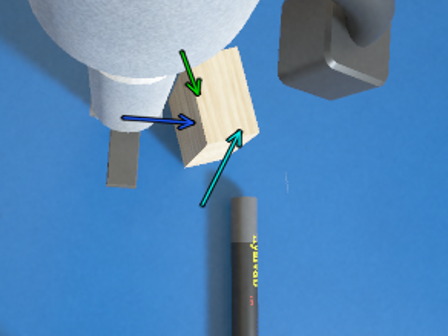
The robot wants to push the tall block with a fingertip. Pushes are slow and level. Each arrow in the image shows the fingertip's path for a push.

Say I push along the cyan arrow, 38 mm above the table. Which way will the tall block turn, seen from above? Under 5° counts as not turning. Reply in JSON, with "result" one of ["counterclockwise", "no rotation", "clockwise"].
{"result": "counterclockwise"}
